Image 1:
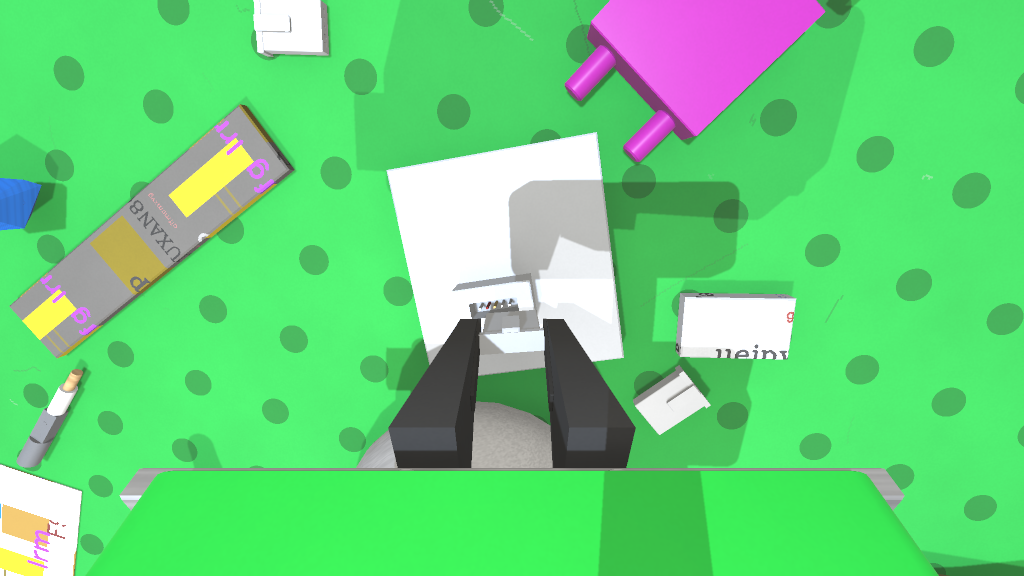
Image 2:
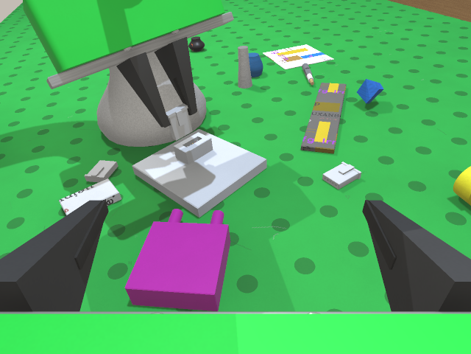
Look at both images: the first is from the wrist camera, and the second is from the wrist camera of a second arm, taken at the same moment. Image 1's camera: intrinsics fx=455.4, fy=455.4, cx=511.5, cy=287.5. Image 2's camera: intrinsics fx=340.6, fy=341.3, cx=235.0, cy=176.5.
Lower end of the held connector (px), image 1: (511, 319)
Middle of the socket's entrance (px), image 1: (494, 308)
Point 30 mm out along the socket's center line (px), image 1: (480, 339)
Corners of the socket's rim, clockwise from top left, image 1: (468, 303), (516, 296), (519, 313), (471, 319)
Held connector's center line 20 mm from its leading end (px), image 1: (511, 340)
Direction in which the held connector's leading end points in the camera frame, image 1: [0.00, -0.22, 0.98]
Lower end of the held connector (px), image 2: (182, 135)
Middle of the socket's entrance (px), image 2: (192, 141)
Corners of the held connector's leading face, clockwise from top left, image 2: (172, 138), (189, 129), (192, 131), (176, 141)
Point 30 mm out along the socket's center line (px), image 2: (186, 106)
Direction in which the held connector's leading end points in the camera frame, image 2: [0.13, 0.75, 0.65]
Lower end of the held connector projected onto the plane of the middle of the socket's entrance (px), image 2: (184, 144)
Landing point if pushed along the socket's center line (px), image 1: (513, 311)
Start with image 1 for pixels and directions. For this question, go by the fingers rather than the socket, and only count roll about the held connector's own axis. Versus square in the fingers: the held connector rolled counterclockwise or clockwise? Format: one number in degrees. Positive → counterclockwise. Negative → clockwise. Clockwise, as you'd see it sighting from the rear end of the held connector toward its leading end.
4
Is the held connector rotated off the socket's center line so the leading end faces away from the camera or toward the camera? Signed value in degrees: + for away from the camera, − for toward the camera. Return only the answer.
2
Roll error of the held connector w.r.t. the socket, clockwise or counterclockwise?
Clockwise
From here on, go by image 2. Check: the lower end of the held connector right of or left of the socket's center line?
Left
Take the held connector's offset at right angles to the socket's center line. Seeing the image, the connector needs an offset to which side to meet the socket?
The right
